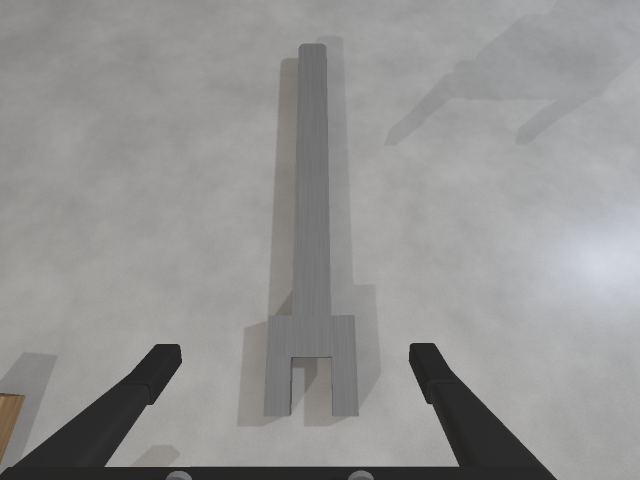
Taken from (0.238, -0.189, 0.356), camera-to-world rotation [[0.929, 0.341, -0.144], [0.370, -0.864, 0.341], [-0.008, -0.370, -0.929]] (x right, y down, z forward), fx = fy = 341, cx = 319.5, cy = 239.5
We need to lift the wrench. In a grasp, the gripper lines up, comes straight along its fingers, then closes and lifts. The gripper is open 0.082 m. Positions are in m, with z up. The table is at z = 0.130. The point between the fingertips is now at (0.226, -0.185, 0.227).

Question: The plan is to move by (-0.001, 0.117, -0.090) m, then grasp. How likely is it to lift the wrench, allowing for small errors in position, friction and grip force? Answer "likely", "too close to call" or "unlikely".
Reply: unlikely

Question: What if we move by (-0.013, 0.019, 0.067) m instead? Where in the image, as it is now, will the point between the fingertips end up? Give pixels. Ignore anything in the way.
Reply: (246, 216)

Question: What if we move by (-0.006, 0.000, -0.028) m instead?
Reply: (288, 352)

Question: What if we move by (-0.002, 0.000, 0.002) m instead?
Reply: (290, 351)

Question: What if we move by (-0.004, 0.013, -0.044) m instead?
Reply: (304, 330)

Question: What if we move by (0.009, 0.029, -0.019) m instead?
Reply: (343, 300)

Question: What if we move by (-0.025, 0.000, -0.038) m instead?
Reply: (251, 337)

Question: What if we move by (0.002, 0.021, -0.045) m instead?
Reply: (322, 319)

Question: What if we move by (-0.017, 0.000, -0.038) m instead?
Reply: (268, 344)
